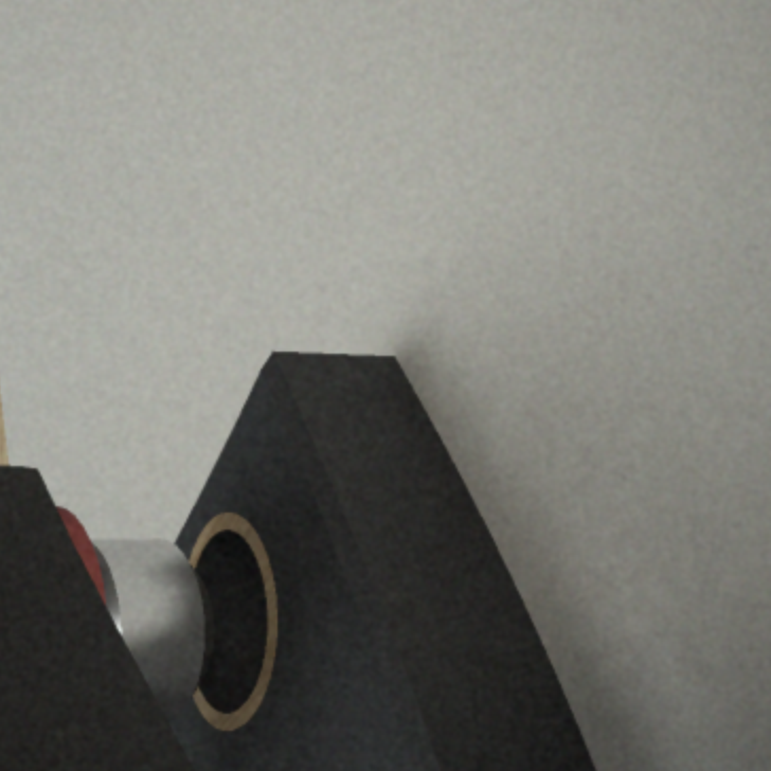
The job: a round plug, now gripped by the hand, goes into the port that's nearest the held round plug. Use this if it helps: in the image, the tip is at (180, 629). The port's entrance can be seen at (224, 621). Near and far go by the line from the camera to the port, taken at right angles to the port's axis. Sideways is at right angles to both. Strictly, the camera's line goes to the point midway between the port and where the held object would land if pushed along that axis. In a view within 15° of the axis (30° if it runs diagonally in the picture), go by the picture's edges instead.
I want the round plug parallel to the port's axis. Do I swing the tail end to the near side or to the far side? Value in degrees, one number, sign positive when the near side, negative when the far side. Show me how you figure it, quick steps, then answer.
If it were straight, the round plug would be seen about 67° from end-on
It's seen about 60° from end-on
Its tail end leans 67 - 60 = 7° to the near side, so its tip points to the far side
=> -7
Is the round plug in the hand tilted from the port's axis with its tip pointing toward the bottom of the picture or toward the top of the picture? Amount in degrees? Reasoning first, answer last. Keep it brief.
Tip at (180, 629)
10 mm back along its center line: (89, 634)
If it were straight, that would be at (84, 632)
The difference has a component of 1.8 px toward the bottom of the picture
At about 10.22 px/mm, that's 1.8 / 10.22 = 0.2 mm
Its tail end leans asin(0.2 / 10) = 1° that way, so its tip points toward the top of the picture
=> up, 1 degree
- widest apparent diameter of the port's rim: 184 px
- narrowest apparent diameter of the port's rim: 80 px
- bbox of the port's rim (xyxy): [187, 529, 268, 713]
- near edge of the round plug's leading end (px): (214, 628)
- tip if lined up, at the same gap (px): (182, 623)
